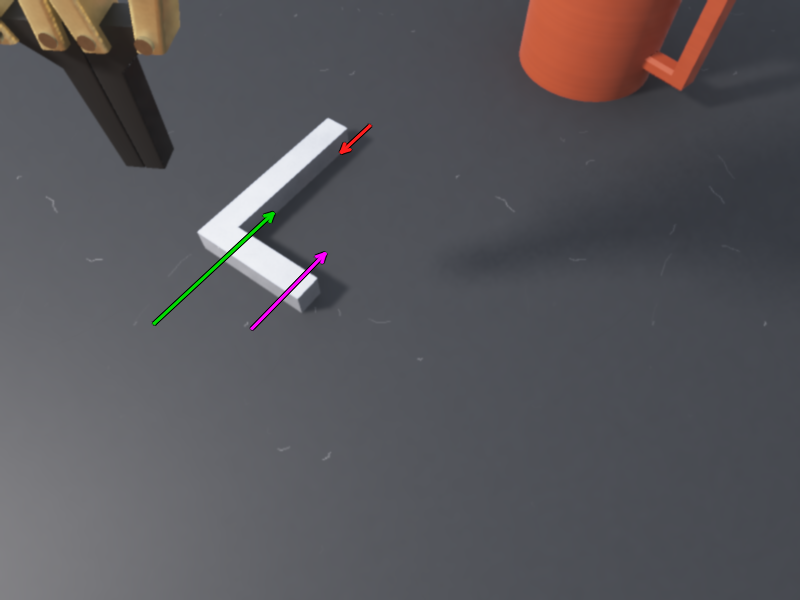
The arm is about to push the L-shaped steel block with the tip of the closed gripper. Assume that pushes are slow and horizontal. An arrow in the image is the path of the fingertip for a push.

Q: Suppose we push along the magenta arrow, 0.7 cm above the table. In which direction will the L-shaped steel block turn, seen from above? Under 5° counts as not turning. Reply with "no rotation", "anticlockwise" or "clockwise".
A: anticlockwise
